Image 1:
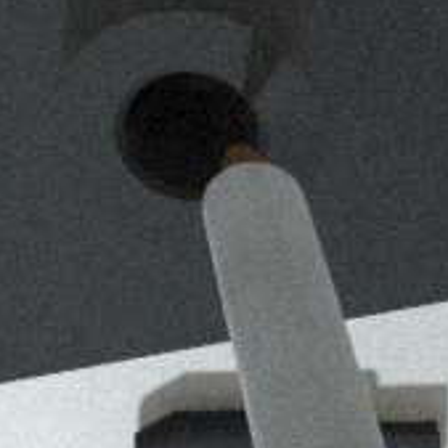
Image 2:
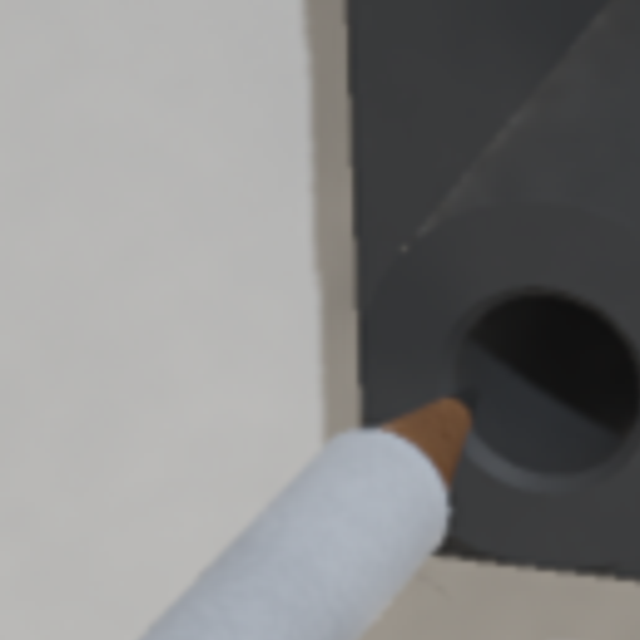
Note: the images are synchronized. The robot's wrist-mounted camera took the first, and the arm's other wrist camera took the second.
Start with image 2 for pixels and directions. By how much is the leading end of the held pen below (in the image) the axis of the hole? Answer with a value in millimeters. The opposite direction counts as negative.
-0.3

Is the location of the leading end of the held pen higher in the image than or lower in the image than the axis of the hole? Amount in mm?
higher, 0.3 mm

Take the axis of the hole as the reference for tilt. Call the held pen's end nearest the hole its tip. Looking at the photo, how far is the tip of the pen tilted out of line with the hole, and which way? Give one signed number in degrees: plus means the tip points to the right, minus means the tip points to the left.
4°

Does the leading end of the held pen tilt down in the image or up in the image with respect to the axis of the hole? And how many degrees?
0 deg

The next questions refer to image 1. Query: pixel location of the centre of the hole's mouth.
[192, 135]

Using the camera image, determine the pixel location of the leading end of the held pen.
[236, 141]

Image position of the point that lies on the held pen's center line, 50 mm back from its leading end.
[299, 373]

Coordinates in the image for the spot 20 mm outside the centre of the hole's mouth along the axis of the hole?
[195, 218]

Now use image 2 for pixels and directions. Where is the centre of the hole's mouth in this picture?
[543, 392]

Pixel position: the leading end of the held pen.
[472, 393]

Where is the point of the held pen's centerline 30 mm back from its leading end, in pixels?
[292, 595]

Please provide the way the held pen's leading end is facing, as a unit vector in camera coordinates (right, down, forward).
[0.38, -0.57, 0.73]

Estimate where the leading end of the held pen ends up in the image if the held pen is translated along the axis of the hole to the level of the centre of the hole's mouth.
[482, 380]

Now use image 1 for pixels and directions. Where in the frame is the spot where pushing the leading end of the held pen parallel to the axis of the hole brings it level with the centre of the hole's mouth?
[236, 132]

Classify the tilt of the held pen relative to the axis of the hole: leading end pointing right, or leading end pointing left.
left

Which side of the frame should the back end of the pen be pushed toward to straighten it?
Left
